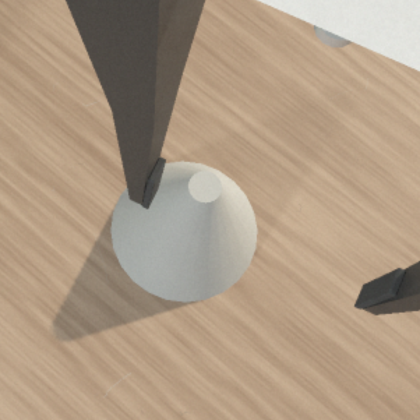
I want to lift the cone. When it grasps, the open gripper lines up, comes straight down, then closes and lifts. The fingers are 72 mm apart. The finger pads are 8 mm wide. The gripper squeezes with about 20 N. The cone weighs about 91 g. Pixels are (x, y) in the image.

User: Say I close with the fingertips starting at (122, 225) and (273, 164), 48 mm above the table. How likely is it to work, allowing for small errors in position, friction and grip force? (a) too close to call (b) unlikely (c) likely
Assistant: a
